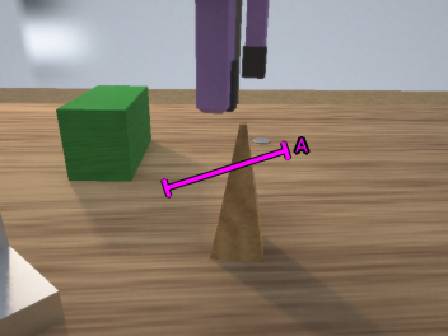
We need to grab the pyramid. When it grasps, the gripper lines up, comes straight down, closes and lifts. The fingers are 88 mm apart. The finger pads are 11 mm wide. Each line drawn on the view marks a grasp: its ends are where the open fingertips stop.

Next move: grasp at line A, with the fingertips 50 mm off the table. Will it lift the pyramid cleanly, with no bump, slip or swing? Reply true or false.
true
